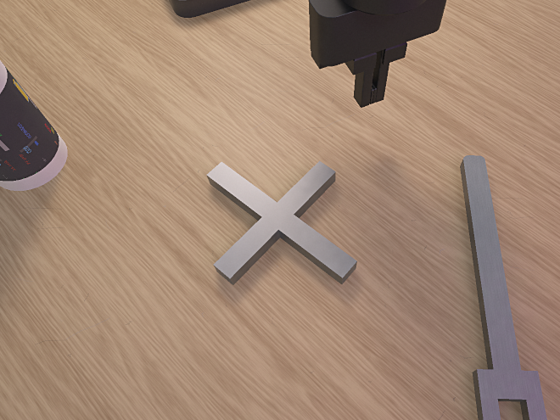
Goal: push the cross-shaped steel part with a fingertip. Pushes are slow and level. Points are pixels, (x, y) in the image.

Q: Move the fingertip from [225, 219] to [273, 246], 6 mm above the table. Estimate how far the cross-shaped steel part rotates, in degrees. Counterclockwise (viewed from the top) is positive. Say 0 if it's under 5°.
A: 23
